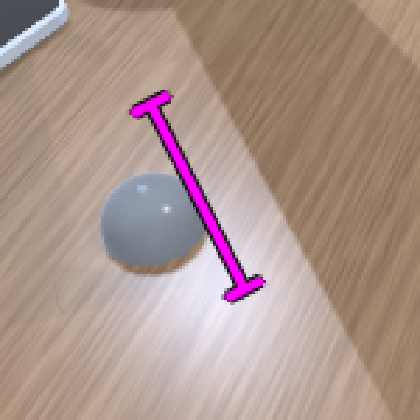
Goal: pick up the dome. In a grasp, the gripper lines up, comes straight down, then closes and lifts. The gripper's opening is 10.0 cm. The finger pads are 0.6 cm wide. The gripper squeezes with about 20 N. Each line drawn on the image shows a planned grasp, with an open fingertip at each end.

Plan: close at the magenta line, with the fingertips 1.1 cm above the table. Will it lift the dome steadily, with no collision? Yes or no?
No
